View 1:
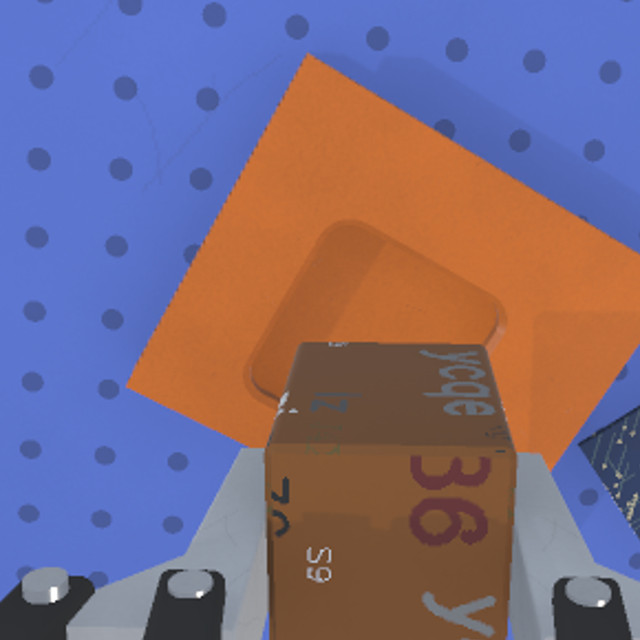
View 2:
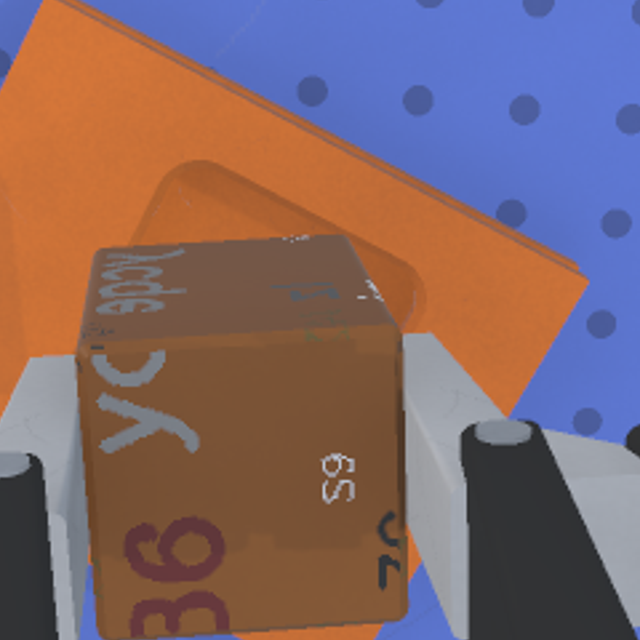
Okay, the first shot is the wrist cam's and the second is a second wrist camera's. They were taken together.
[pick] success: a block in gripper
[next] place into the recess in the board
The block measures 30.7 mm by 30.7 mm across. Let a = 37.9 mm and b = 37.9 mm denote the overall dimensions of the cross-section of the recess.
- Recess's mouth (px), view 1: [375, 349]
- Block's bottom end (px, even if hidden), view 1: [390, 428]
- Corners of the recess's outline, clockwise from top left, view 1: [339, 216], [510, 312], [408, 469], [240, 385]
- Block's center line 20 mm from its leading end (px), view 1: [390, 484]
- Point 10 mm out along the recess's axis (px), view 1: [380, 367]
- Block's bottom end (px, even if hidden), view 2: [227, 362]
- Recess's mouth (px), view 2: [243, 339]
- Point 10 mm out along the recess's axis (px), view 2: [240, 360]
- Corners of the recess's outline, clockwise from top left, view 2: [184, 156], [430, 285], [300, 512], [62, 391]
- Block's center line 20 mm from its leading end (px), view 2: [236, 417]
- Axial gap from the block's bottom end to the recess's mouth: 26.2 mm
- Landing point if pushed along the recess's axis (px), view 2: [239, 307]
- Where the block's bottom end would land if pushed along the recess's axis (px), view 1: [377, 371]
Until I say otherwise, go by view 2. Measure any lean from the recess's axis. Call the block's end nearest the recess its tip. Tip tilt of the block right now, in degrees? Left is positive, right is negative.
+6°
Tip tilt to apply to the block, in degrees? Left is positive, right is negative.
-6°
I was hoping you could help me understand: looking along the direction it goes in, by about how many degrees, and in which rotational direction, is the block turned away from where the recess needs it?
30° counterclockwise
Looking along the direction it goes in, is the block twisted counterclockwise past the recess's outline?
Yes.
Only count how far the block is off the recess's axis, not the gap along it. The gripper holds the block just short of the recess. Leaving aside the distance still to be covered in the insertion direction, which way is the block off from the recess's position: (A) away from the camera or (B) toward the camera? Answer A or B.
B
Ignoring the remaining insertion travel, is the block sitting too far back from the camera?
No.
